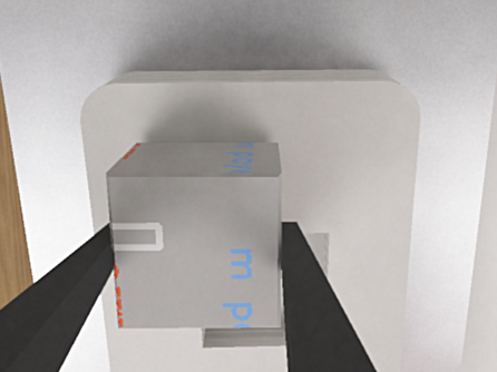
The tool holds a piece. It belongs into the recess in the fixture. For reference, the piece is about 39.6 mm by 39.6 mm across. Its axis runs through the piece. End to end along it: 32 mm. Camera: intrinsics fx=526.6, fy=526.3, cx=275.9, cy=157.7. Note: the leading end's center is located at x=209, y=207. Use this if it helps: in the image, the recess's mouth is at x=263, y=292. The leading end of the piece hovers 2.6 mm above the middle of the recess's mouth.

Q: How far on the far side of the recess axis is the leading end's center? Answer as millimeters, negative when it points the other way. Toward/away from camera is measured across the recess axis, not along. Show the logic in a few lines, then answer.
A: Leading end at x=209, y=207, recess at x=263, y=292
Gap along the axis ≈ 2.6 mm
Pushed straight in, it lands at x=210, y=204
Its miss has a component of 84.0 px toward the camera
Scale that way ≈ 2.94 px/mm
Offset = 84.0 / 2.94 = 28.6 mm
So: -28.6
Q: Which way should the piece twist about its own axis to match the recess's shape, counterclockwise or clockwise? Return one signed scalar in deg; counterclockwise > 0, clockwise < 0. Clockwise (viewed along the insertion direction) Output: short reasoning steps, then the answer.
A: Across its leading end, its midline runs from x=144, y=208 to x=274, y=207
Matched to the recess, that would run from x=144, y=208 to x=274, y=206
So it's rolled about 1° clockwise
So: +1
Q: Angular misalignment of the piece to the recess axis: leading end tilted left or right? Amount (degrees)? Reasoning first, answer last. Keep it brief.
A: Leading end at x=209, y=207
30 mm back along its center line: x=197, y=251
If it were straight, that would be at x=198, y=257
The difference has a component of 1.6 px left
At about 4.23 px/mm, that's 1.6 / 4.23 = 0.4 mm
Its rear end leans asin(0.4 / 30) = 1° that way, so its leading end points right
So: right, 1°
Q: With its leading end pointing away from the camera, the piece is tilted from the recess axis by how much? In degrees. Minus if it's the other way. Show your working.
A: If it were straight, the piece would be seen about 23° from end-on
It's seen about 21° from end-on
Its rear end leans 23 - 21 = 2° toward the camera, so its leading end points away from the camera
So: +2
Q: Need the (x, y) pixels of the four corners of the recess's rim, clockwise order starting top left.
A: x=196, y=235, x=329, y=232, x=326, y=344, x=202, y=348
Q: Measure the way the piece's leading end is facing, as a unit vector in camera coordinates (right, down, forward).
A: [-0.02, -0.25, 0.97]
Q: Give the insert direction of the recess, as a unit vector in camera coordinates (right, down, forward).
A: [-0.03, -0.30, 0.95]
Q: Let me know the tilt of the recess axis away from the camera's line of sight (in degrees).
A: 32°
